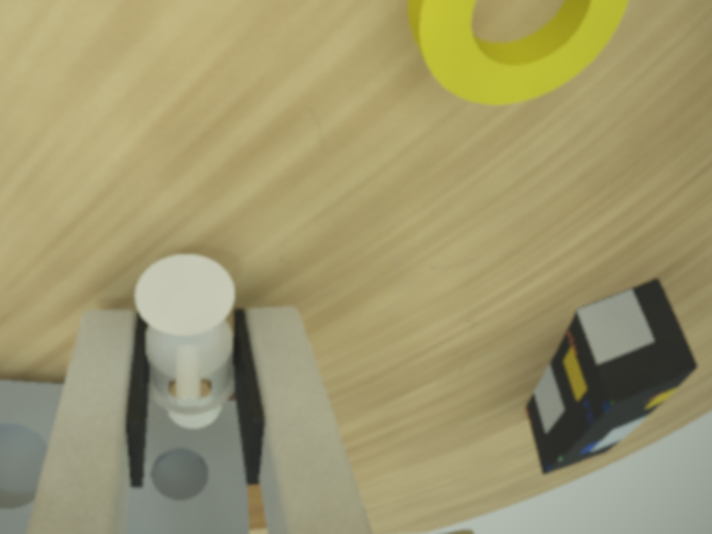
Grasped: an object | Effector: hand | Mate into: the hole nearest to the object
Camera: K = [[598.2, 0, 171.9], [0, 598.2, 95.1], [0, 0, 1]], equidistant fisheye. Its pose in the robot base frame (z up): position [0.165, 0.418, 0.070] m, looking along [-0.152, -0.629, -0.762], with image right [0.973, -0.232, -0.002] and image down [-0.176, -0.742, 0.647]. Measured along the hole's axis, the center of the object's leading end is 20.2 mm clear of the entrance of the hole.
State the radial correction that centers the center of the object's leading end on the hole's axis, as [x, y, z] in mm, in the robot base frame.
[-3.5, 0.8, 13.2]

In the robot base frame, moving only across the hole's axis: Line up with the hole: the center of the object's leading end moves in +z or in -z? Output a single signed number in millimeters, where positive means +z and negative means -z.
+13

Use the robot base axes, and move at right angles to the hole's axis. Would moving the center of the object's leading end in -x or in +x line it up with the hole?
-x

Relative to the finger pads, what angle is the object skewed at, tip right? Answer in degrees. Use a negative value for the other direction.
+2

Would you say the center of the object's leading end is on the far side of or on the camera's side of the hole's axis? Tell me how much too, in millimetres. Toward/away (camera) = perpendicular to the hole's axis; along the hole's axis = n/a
far side, 13 mm

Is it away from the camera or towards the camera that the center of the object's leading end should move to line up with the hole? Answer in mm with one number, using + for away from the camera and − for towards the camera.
-13

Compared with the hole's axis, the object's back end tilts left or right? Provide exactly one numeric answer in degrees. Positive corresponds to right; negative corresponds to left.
-3

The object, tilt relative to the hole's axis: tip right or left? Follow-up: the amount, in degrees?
right, 3°

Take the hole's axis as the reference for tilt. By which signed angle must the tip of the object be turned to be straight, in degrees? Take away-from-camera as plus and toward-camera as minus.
+3°

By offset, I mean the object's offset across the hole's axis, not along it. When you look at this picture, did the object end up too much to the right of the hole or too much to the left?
right
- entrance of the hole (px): (179, 473)
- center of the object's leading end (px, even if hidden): (193, 404)
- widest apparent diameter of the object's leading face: 52 px
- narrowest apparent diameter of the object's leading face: 45 px
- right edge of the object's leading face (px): (219, 404)
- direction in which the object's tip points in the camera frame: [0.06, 0.80, 0.60]
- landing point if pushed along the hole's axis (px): (192, 428)
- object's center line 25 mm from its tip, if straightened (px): (195, 365)
